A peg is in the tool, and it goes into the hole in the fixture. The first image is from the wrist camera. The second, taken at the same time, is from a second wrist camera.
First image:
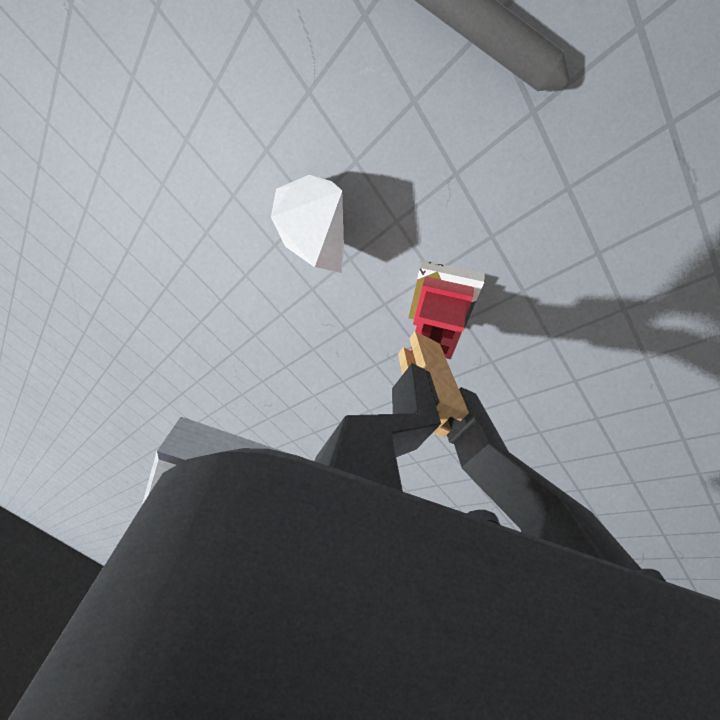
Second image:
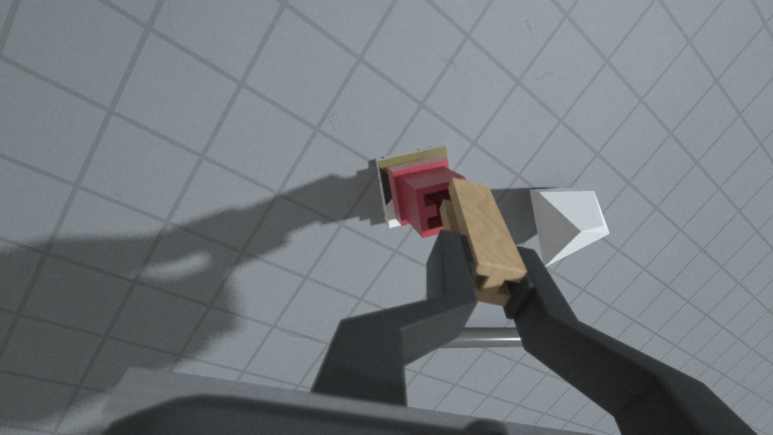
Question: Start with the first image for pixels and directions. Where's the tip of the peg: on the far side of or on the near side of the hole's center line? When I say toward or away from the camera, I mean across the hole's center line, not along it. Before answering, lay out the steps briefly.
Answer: The first image: tip at [418, 348], hole at [435, 339]
The second image: tip at [463, 197], hole at [443, 208]
Let g be the gap along the axis, d the offset away from the first image's camera, and s the offset to the right in the first image
s ≈ -5.5 mm
In the first image it looks 4.5 mm out along the axis: 0.63 g + 0.77 d + 0.03 s = 4.5
In the second image it looks 2.5 mm out along the axis: 0.47 g - 0.7 d - 0.54 s = 2.5
Solving: g = 3.6 mm, d = 3.1 mm
So: far side
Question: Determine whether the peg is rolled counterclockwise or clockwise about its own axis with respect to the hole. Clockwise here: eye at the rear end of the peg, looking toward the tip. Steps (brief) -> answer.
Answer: Across its tip, its midline runs from [410, 358] to [426, 337]
Matched to the hole, that would run from [415, 359] to [421, 336]
So it's rolled about 23° clockwise
So: clockwise
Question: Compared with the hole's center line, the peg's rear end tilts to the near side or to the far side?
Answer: near side
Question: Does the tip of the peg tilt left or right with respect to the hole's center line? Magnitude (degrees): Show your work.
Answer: Tip at [418, 348]
30 mm back along its center line: [434, 399]
If it were straight, that would be at [403, 408]
The difference has a component of 27.8 px right
At about 3.27 px/mm, that's 27.8 / 3.27 = 8.5 mm
Its rear end leans asin(8.5 / 30) = 16° that way, so its tip points left
So: left, 16 degrees
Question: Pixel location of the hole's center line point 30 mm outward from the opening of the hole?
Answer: [423, 398]
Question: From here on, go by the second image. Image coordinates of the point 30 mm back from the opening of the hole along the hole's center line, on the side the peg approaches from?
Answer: [490, 244]
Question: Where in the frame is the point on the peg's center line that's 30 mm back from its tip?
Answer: [483, 260]
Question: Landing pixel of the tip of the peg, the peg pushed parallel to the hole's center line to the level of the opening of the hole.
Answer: [458, 194]
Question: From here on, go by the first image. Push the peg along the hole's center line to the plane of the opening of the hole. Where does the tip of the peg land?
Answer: [420, 342]
